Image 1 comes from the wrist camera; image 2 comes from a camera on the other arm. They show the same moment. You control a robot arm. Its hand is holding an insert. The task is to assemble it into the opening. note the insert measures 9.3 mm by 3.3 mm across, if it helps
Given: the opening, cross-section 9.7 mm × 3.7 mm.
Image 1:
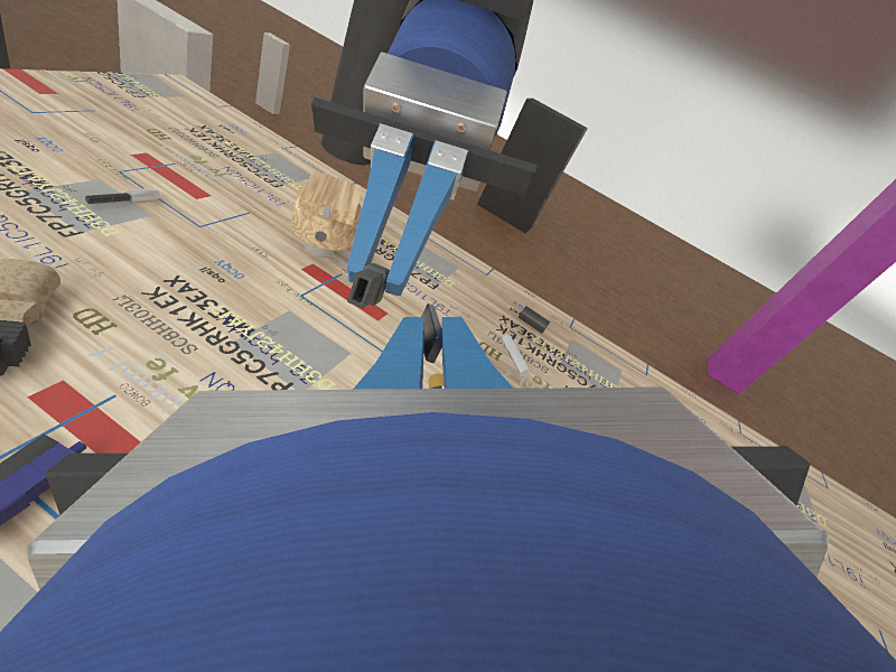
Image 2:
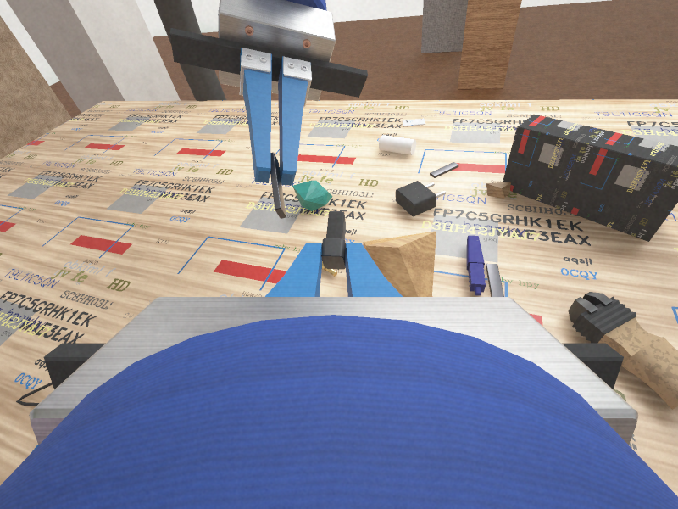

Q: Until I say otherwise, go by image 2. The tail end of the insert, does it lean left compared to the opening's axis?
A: yes
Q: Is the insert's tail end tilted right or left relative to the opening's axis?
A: left
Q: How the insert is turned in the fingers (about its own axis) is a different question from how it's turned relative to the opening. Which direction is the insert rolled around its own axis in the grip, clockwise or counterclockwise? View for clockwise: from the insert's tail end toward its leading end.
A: clockwise
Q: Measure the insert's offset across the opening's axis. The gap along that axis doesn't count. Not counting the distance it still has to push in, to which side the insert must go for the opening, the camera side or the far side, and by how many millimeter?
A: To the camera side, 4.8 mm.
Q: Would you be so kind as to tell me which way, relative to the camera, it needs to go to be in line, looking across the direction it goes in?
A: Toward the camera
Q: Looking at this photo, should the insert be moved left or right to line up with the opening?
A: It should be moved right.
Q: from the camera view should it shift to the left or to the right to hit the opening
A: to the right
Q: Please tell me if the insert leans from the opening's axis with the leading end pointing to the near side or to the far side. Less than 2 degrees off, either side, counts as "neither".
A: near side
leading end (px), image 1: x=426, y=314
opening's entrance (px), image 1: x=360, y=290
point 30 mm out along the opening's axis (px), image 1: x=333, y=303
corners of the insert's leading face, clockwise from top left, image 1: x=427, y=302, x=435, y=305, x=425, y=325, x=417, y=322
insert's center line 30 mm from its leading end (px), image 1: x=433, y=342
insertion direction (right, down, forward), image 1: [0.12, -0.25, 0.96]
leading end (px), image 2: x=280, y=213
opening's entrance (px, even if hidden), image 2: x=337, y=217
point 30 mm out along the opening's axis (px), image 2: x=342, y=168
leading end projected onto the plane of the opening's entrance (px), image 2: x=280, y=214
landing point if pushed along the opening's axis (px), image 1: x=426, y=314
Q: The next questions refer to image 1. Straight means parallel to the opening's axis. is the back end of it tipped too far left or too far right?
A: right
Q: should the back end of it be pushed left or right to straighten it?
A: left
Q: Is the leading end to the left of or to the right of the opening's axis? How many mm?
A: right, 27.2 mm
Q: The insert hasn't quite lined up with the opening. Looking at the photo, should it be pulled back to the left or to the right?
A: It should be pulled back to the left.
